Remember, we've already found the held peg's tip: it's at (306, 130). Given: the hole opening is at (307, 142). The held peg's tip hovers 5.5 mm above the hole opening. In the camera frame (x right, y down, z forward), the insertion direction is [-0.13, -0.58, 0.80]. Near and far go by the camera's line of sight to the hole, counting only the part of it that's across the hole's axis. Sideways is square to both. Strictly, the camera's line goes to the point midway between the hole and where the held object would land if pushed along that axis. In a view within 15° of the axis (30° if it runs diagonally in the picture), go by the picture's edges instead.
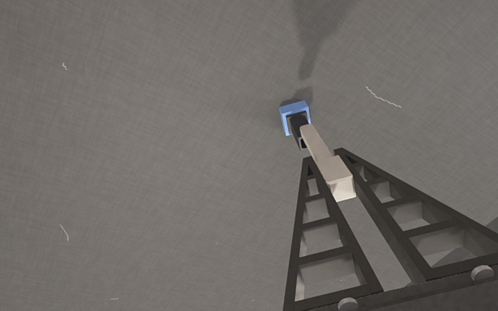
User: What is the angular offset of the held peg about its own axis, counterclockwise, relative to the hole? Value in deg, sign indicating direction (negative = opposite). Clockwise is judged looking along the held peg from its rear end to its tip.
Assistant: 2
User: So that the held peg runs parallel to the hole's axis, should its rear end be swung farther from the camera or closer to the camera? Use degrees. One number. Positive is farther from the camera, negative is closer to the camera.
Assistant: 10
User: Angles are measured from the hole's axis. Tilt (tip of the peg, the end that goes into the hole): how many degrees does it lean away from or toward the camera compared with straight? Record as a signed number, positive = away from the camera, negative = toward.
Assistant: 10°
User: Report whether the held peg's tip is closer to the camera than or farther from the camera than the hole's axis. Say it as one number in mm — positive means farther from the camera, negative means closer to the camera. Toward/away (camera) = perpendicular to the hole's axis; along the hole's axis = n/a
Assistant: -12.9
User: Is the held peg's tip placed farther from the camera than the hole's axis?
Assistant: No
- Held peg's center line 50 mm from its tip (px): (328, 167)
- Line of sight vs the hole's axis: 38°
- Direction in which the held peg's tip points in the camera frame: [-0.06, -0.44, 0.90]
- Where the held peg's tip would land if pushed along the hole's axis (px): (304, 126)
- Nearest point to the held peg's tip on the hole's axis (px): (309, 146)
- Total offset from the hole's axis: 13.3 mm
